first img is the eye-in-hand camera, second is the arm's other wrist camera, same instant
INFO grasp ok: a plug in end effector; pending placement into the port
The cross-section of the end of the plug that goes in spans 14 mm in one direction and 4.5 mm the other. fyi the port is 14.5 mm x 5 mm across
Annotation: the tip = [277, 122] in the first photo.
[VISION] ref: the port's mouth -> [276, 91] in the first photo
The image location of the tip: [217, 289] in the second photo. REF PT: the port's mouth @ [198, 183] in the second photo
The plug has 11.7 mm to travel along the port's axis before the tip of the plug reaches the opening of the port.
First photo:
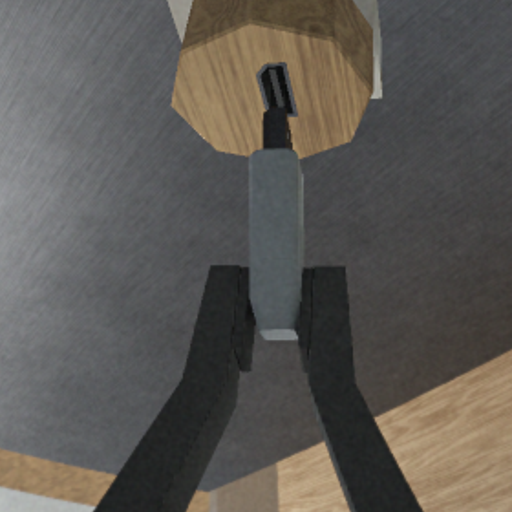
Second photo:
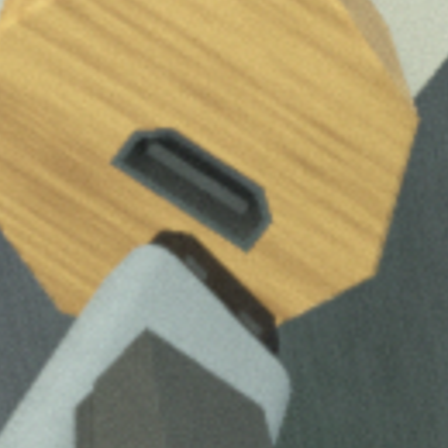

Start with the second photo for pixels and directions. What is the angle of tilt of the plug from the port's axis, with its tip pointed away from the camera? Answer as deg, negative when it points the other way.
+9
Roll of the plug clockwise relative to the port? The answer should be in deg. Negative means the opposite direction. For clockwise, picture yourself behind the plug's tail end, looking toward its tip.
+5
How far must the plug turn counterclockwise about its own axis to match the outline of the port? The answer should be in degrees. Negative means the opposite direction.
+5
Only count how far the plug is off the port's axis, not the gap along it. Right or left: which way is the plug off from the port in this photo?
It's off to the right.
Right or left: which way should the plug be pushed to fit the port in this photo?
It should be pushed to the left.
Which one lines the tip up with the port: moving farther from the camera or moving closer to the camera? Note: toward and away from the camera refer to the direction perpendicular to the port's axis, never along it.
Closer
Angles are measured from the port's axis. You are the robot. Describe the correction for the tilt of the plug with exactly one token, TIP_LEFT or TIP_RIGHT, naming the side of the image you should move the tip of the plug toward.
TIP_LEFT
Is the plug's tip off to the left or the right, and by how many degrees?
The right, 14°
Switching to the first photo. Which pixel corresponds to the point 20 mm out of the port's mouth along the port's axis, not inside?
[269, 165]
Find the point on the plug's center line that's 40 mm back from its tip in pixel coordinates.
[279, 325]
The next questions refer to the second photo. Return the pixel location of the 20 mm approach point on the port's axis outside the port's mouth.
[198, 319]
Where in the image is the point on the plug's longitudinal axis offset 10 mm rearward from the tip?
[189, 346]
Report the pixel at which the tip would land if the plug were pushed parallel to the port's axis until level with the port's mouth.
[215, 212]
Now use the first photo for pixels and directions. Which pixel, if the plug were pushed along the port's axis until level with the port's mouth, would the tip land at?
[281, 80]
